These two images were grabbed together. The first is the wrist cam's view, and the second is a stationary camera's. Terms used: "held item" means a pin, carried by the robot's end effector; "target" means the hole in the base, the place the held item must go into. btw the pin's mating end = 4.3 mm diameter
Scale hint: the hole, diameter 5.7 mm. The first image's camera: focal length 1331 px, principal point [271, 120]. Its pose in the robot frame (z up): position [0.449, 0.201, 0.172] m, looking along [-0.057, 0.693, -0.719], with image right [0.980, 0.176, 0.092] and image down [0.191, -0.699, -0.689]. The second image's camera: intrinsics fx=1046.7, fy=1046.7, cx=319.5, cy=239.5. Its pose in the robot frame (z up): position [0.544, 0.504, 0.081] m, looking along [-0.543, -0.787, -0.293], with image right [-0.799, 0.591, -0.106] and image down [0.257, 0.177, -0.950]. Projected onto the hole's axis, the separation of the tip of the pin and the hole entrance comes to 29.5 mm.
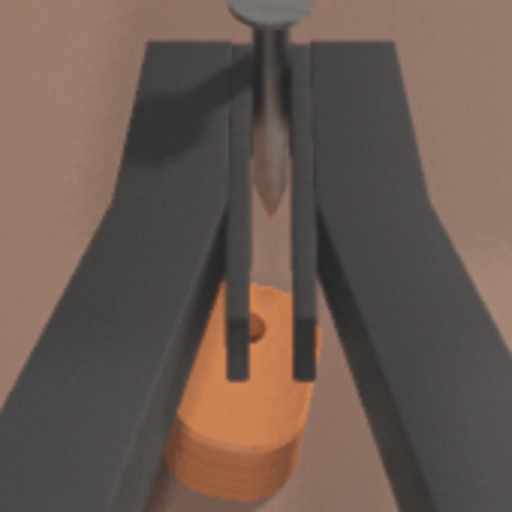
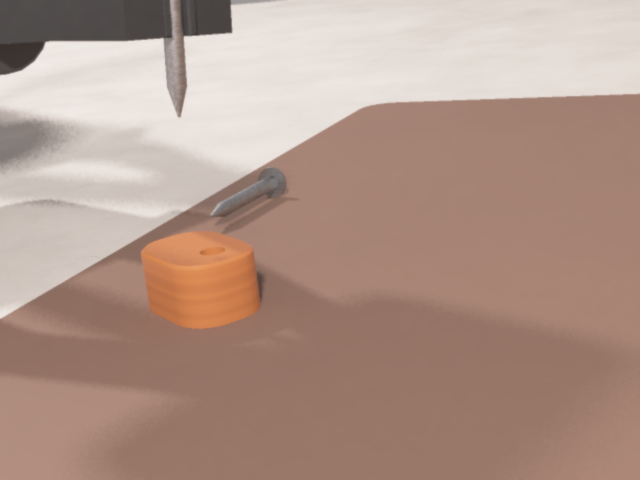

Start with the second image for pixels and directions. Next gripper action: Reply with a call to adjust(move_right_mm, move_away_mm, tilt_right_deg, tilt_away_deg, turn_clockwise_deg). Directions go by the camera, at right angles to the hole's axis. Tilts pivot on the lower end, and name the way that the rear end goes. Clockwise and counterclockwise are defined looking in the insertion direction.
adjust(2.8, -2.4, -4, -3, 0)
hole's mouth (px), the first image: [246, 327]
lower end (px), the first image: [271, 215]
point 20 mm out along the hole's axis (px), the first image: [258, 240]
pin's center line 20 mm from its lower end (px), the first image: [271, 103]
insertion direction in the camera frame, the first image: [-0.09, 0.69, 0.72]
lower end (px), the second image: [179, 117]
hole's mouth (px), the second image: [212, 251]
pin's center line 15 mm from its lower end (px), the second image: [174, 45]
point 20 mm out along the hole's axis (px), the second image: [199, 161]
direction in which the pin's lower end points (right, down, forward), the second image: [0.04, 0.97, 0.23]
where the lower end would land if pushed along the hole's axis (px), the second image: [198, 249]
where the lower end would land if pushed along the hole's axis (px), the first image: [251, 349]

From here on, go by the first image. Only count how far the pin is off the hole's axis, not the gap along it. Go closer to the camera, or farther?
Farther.

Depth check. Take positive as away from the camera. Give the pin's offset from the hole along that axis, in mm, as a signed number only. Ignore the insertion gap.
-4
